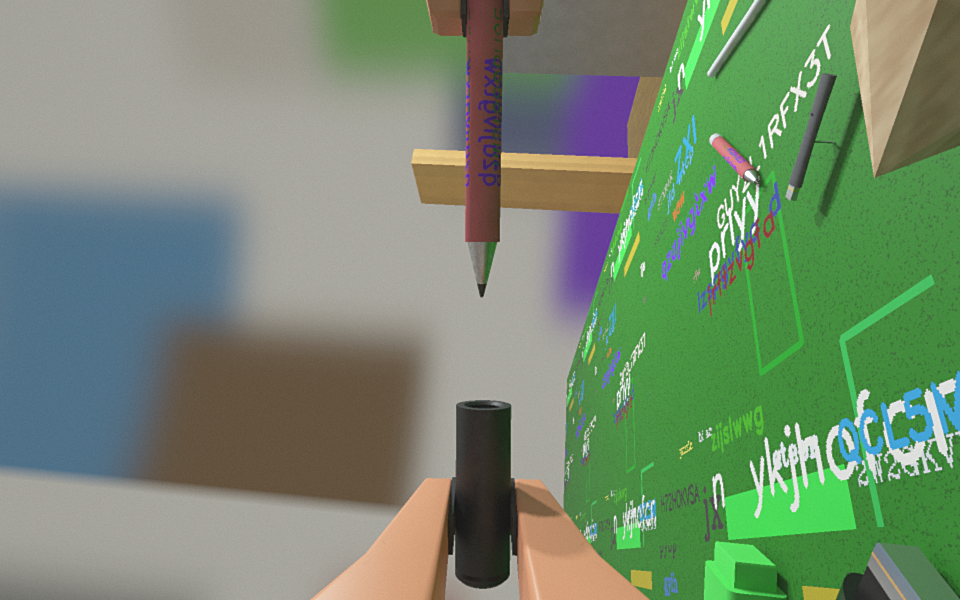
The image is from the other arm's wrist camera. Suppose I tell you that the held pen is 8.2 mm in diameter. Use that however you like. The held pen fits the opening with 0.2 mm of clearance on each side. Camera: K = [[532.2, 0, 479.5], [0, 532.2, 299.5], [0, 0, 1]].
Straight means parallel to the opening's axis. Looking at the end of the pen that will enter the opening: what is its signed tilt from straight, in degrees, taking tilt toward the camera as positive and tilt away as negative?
-8°
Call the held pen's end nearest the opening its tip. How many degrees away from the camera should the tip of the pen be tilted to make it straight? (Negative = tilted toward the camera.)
-8°
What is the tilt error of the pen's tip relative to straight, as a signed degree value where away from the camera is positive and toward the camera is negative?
+8°
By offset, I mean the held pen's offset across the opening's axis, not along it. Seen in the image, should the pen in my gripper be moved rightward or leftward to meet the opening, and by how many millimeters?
Rightward, 0.7 mm
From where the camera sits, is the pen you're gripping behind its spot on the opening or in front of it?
In front
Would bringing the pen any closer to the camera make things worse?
Yes
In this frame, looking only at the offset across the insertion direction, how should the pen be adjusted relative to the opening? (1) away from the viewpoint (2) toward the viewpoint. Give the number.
1
